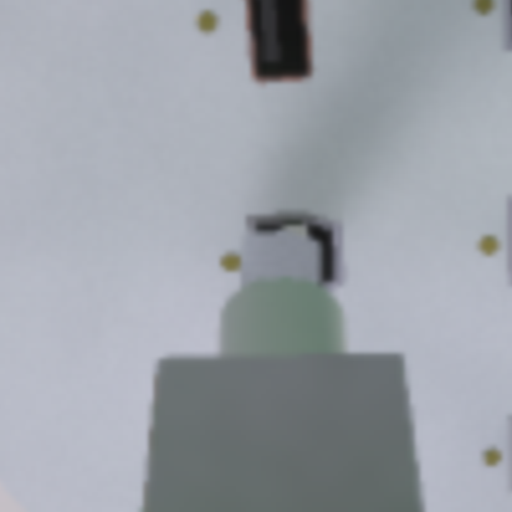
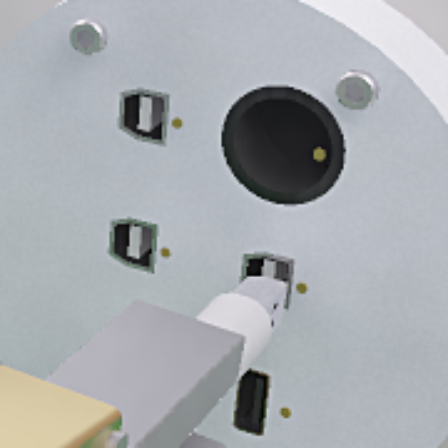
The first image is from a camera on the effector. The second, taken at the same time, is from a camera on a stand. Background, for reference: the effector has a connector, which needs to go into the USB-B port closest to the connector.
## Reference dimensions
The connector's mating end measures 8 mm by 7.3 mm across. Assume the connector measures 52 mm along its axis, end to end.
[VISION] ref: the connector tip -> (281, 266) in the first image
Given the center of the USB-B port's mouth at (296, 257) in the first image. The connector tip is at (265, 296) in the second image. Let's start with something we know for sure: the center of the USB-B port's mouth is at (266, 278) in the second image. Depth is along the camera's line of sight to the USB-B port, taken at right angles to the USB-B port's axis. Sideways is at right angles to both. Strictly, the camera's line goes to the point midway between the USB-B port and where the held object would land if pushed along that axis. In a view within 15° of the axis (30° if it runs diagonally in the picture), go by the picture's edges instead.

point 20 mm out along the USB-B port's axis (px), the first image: (300, 363)
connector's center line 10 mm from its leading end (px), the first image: (282, 318)
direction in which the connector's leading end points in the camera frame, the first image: [-0.03, -0.55, 0.83]
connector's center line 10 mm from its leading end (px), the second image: (244, 319)
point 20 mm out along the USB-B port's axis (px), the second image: (223, 323)
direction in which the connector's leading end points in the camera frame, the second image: [0.57, -0.37, 0.74]
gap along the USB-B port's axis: 4.2 mm
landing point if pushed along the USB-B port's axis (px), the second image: (273, 287)
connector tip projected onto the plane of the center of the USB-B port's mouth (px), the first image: (280, 246)
